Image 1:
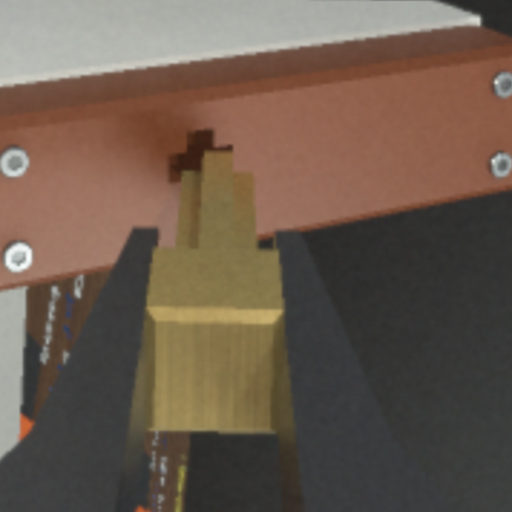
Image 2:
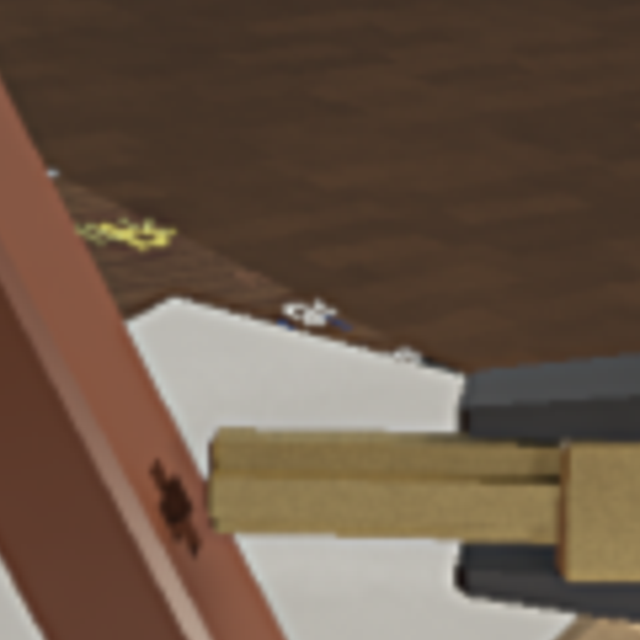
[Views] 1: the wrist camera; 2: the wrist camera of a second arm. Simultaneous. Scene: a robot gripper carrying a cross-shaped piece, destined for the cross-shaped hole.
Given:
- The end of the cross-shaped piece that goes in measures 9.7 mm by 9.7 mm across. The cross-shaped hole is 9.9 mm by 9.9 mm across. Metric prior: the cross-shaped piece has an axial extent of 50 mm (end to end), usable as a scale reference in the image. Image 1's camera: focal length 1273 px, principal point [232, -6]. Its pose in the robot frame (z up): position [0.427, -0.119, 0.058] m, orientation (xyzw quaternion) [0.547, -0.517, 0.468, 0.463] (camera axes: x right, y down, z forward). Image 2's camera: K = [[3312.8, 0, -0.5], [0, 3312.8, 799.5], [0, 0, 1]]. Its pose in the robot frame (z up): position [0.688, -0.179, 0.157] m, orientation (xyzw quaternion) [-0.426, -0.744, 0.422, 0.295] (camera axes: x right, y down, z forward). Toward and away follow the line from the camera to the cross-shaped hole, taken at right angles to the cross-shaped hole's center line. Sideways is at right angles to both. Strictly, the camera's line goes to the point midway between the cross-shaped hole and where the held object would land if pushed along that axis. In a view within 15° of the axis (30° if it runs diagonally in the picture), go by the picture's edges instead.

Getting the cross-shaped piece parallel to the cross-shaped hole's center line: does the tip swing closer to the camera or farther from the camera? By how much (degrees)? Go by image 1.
18° closer

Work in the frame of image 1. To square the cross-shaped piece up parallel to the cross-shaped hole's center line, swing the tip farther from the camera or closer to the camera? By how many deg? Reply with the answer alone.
18° closer

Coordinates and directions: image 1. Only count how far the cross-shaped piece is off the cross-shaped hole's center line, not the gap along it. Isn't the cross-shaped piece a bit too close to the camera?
No

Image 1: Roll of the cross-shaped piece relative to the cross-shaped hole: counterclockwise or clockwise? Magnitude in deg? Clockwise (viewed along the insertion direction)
2° clockwise

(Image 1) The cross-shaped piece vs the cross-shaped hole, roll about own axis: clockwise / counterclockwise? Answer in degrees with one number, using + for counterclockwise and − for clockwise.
-2

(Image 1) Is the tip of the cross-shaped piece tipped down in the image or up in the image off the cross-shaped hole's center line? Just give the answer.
up

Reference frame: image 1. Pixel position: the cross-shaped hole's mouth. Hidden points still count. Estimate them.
[201, 164]

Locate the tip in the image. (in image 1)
[217, 183]

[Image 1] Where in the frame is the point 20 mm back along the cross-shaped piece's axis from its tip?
[216, 247]

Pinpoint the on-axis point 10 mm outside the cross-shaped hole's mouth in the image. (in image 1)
[231, 187]

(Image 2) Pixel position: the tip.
[211, 480]

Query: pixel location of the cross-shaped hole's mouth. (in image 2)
[176, 507]

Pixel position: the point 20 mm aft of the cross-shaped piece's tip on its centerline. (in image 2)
[415, 485]

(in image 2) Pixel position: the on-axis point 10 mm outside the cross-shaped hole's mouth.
[266, 469]

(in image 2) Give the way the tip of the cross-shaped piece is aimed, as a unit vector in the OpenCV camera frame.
[-0.98, -0.04, 0.21]

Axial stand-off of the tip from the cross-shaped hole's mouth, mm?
4.0 mm

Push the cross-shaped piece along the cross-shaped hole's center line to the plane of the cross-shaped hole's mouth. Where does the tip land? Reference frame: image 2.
[175, 495]

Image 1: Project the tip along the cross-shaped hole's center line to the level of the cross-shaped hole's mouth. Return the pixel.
[205, 174]
